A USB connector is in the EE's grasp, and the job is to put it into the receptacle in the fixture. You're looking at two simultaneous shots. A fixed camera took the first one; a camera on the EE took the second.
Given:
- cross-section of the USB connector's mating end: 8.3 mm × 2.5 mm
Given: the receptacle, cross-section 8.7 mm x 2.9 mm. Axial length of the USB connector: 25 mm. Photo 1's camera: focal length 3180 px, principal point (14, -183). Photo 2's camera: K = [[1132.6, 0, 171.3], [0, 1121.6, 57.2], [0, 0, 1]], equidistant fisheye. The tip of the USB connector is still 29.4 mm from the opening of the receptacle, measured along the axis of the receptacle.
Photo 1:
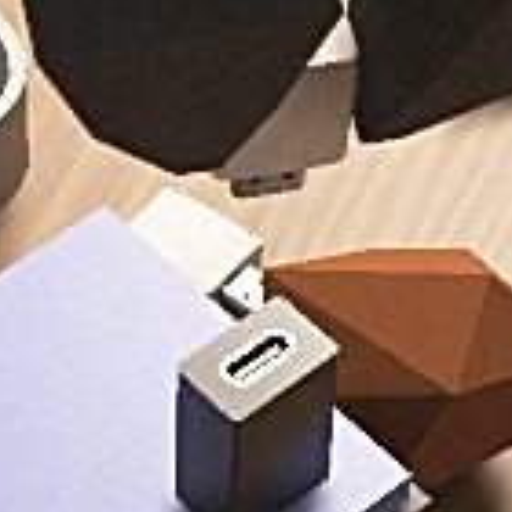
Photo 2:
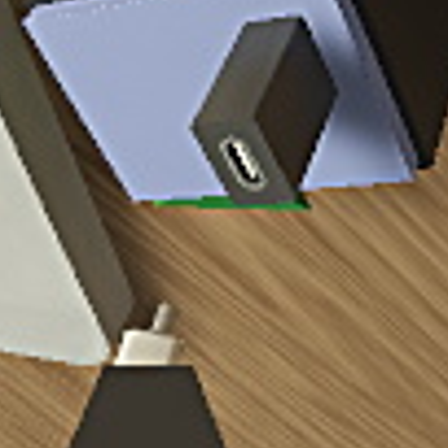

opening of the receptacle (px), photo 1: (257, 357)
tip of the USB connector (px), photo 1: (266, 186)
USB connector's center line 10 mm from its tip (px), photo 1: (273, 132)
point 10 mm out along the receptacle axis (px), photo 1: (260, 301)
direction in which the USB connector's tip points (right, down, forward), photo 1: [-0.02, 0.67, 0.74]
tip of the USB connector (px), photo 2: (169, 321)
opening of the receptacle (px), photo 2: (243, 164)
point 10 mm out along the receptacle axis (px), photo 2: (220, 213)
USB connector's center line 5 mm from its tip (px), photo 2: (159, 352)
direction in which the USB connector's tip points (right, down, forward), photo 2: [0.25, -0.63, 0.74]
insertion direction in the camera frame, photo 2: [0.36, -0.62, 0.70]
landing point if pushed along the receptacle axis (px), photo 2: (243, 163)
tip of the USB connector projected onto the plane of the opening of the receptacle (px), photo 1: (259, 357)
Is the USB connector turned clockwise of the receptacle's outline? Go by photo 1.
Yes.
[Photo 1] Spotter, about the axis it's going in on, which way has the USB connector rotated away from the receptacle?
Clockwise
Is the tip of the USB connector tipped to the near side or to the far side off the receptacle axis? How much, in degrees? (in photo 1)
far side, 6 degrees
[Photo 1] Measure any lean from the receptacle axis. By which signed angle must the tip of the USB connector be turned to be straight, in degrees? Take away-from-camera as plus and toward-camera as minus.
-6°
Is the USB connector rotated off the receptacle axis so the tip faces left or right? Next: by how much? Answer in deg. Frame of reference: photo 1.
left, 3 degrees
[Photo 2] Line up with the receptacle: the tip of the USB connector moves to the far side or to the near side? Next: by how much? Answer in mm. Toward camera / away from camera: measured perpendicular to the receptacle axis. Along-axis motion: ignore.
far side, 0.2 mm
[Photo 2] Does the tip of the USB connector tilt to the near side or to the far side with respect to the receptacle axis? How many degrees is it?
far side, 2 degrees
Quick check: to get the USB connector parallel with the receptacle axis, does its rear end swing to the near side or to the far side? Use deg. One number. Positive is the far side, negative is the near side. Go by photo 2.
2
